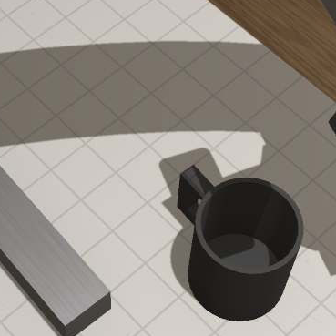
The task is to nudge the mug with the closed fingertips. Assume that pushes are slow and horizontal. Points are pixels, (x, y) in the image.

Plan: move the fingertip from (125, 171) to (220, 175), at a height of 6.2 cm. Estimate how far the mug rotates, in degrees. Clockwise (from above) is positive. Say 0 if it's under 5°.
33
